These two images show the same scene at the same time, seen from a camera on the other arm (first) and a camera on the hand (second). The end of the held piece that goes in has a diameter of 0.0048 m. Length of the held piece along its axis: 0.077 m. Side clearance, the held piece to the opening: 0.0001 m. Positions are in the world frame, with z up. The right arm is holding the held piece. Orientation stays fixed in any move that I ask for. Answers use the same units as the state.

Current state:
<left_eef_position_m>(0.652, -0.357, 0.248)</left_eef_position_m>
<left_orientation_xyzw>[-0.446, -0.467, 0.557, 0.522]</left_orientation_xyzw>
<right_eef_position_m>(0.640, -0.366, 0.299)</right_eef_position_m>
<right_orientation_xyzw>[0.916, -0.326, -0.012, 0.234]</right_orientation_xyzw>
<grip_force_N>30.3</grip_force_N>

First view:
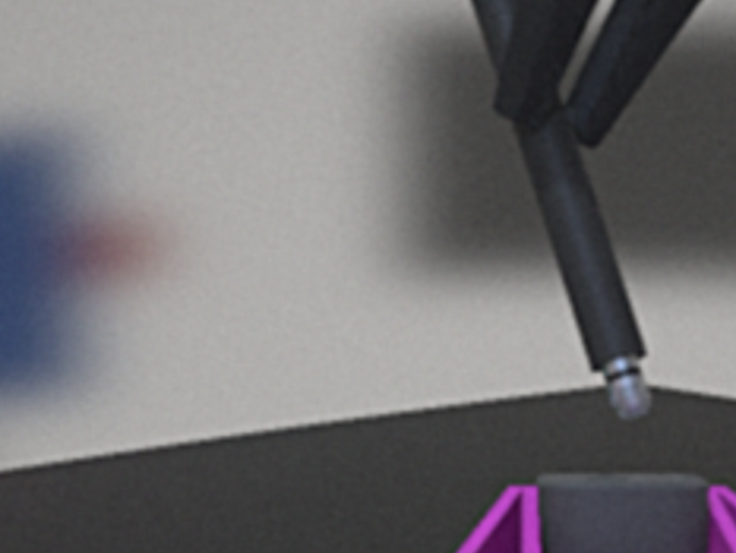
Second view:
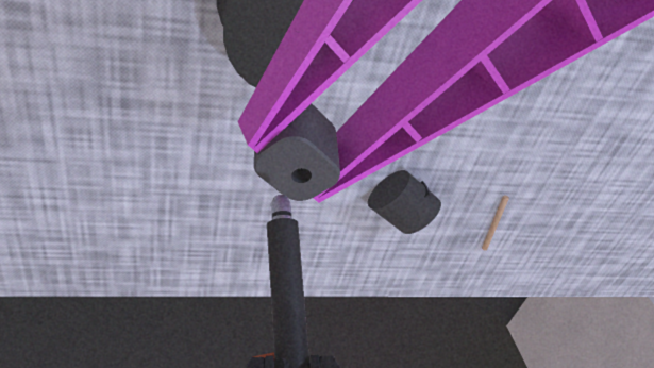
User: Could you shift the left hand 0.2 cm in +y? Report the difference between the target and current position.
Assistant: (0.000, 0.002, 0.000)
